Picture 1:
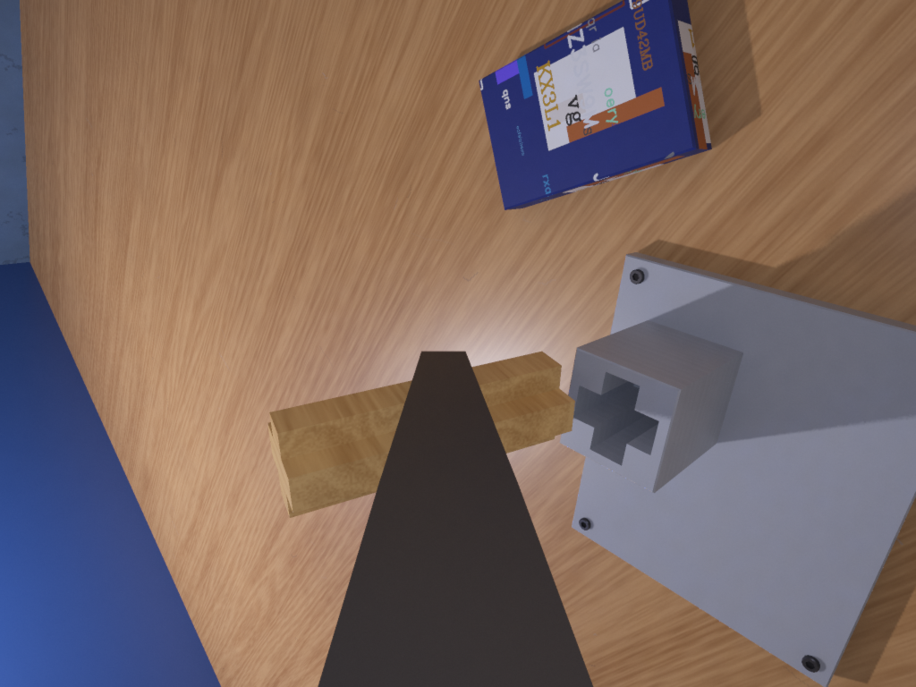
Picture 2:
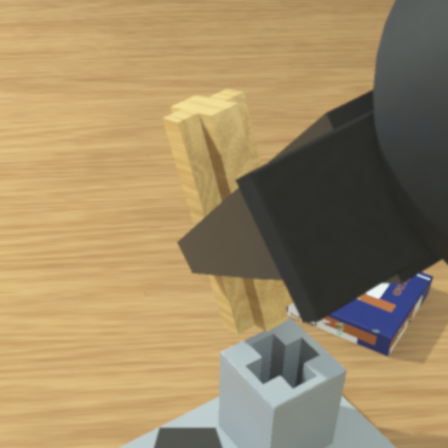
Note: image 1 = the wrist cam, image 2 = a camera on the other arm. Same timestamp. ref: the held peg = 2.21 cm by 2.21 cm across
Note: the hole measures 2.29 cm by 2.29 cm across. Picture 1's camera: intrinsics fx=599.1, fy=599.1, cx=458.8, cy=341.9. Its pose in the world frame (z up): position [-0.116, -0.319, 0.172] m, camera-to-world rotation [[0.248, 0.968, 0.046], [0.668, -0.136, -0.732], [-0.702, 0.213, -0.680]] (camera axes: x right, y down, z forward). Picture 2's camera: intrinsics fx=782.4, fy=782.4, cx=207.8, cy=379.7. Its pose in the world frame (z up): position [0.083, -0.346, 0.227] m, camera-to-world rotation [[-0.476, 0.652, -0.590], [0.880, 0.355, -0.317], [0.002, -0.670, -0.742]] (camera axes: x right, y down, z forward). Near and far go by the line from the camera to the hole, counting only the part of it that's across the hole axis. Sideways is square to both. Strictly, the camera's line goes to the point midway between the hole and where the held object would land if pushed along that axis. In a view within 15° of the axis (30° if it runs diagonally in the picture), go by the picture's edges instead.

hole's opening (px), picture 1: (613, 419)
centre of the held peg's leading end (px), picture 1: (548, 395)
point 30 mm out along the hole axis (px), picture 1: (541, 460)
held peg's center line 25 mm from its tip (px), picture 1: (463, 417)
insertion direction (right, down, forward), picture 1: [0.70, -0.21, 0.68]
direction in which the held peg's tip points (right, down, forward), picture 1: [0.90, -0.18, 0.40]
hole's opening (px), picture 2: (282, 360)
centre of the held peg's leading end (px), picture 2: (258, 314)
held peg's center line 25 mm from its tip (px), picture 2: (240, 246)
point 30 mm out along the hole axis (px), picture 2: (290, 289)
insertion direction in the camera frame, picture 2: [0.00, 0.67, 0.74]
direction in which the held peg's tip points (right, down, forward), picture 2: [0.26, 0.79, 0.56]
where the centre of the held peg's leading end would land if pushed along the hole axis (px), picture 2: (257, 328)
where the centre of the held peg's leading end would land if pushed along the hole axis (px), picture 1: (562, 389)
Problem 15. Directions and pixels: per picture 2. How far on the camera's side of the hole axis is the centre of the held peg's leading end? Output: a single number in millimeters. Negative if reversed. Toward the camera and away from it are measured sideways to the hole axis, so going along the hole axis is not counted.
-13.5
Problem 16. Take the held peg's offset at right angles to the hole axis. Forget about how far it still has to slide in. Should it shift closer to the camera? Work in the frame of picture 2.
Yes
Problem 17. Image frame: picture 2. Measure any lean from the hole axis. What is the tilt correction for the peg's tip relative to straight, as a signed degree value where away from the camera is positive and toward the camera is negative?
+11°
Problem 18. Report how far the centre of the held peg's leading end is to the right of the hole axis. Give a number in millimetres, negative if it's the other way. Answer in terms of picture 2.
-9.2
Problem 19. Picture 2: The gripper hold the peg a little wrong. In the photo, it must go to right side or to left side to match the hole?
Right side
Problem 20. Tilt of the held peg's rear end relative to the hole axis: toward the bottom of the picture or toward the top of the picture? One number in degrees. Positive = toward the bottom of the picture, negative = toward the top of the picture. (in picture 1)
-9
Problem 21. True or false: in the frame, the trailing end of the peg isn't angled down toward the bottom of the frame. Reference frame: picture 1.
True
